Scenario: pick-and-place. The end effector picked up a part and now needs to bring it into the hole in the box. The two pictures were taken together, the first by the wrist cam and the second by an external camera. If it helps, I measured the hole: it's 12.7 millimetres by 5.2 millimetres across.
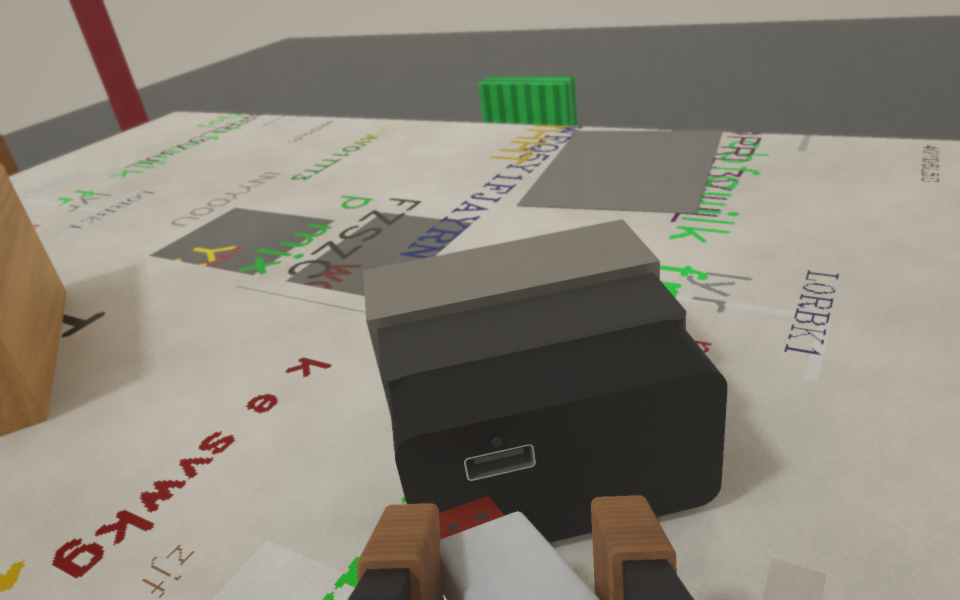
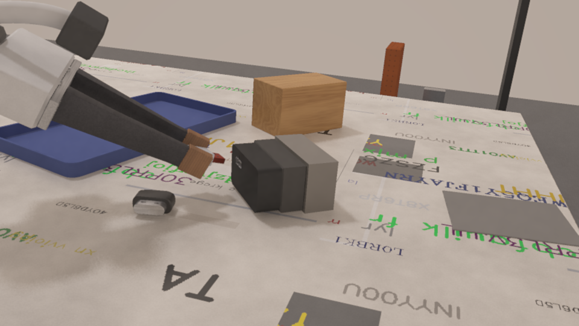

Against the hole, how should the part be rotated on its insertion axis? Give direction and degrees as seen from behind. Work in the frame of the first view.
Anticlockwise 2°
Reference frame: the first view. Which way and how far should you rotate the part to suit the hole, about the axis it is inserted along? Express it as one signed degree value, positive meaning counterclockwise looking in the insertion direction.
+2°
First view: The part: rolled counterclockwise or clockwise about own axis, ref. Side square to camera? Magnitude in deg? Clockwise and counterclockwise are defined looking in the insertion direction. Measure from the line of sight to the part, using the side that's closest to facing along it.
21° clockwise
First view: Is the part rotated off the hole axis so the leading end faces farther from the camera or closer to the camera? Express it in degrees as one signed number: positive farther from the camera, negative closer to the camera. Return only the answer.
17
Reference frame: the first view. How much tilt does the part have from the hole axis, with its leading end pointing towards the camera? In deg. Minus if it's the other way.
-17
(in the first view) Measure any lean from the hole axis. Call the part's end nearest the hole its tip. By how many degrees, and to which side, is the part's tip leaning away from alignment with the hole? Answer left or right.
14 degrees, left
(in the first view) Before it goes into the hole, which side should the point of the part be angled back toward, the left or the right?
It should be angled back toward the right.
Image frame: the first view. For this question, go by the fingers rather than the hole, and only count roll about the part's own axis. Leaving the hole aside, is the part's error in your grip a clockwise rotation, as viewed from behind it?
No
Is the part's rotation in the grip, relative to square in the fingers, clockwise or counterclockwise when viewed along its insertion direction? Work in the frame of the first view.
Counterclockwise
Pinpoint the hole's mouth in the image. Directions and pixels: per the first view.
(500, 462)
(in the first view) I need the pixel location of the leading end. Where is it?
(458, 517)
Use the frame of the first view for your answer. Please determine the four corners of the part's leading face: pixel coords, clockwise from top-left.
(423, 518), (488, 494), (492, 517), (428, 541)
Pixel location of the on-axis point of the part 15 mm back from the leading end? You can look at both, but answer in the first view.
(489, 562)
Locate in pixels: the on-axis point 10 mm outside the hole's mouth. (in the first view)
(511, 501)
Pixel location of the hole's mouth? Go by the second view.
(238, 162)
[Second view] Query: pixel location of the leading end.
(221, 158)
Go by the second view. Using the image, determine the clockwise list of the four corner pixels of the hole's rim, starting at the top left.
(236, 156), (241, 162), (241, 168), (236, 162)
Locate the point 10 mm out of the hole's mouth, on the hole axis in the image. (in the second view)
(226, 163)
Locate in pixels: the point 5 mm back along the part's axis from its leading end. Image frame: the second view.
(216, 157)
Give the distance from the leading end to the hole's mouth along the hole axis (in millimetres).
11.6
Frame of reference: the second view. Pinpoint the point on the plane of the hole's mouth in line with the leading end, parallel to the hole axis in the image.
(235, 157)
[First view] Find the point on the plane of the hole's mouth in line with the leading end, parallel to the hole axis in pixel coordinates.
(449, 470)
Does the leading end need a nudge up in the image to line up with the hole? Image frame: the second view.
No
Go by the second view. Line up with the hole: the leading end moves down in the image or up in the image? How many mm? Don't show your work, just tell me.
4.3 mm down
